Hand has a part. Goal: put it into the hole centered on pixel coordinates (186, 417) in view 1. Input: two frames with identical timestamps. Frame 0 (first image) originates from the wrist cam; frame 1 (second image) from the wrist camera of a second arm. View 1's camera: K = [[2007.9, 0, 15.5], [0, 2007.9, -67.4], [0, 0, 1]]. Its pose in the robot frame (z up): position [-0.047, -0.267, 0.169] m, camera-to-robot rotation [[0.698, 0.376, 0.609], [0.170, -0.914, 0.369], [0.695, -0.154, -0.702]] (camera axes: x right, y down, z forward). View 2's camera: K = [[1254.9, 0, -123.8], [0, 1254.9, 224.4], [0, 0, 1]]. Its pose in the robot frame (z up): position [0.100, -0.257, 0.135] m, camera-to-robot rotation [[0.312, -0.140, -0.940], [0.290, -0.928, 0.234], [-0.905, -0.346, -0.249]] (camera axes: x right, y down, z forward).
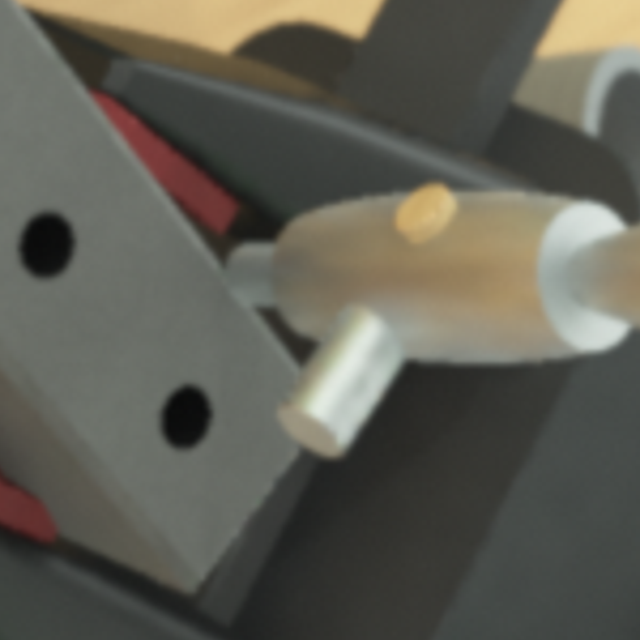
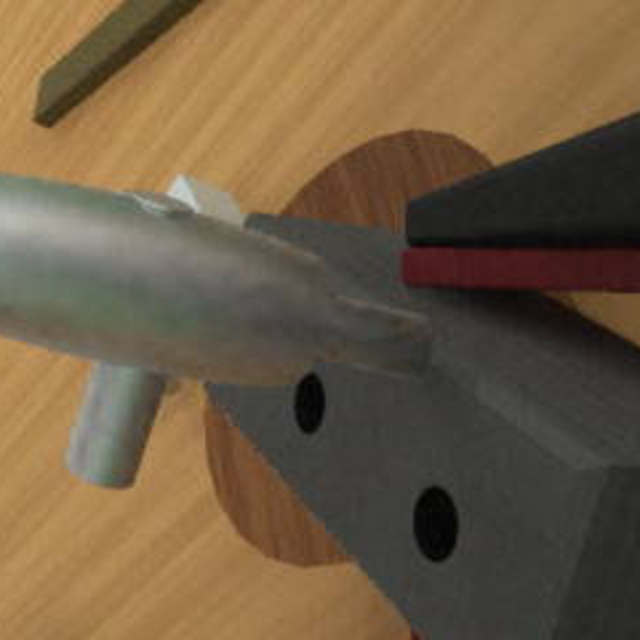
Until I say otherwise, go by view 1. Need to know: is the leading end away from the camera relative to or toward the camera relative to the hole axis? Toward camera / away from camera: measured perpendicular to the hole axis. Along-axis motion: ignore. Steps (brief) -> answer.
View 1: leading end at (246, 275), hole at (186, 417)
View 2: leading end at (416, 347), hole at (435, 524)
Let g be the gap along the axis, d the offset away from view 1's camera, and s the offset downward in view 1
s ≈ -9.2 mm
In view 1 it looks 1.0 mm out along the axis: 0.63 g + 0.78 d + 0.05 s = 1.0
In view 2 it looks 0.8 mm out along the axis: 0.83 g - 0.55 d - 0.03 s = 0.8
Solving: g = 1.2 mm, d = 0.9 mm
Final answer: away
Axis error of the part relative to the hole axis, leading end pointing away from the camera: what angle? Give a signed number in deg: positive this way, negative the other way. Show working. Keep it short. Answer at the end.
If it were straight, the part would be seen about 40° from end-on
It's seen about 38° from end-on
Its rear end leans 40 - 38 = 2° toward the camera, so its leading end points away from the camera
Final answer: 2
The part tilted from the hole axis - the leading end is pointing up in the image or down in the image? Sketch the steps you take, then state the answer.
Leading end at (246, 275)
20 mm back along its center line: (482, 276)
If it were straight, that would be at (486, 328)
The difference has a component of 49.1 px up in the image
At about 19.21 px/mm, that's 49.1 / 19.21 = 2.6 mm
Its rear end leans asin(2.6 / 20) = 7° that way, so its leading end points down in the image
Final answer: down
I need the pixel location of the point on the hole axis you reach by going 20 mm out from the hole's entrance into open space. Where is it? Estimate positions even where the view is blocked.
(418, 494)
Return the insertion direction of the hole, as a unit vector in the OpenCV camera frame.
[-0.53, 0.00, 0.85]
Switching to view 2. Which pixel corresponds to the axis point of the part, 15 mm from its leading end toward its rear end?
(150, 286)
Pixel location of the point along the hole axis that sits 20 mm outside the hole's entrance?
(72, 494)
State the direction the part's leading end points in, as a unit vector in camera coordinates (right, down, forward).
[0.97, 0.22, 0.08]
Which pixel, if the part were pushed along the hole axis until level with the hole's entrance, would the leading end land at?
(438, 350)
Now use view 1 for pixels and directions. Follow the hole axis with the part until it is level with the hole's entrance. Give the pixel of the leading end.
(233, 272)
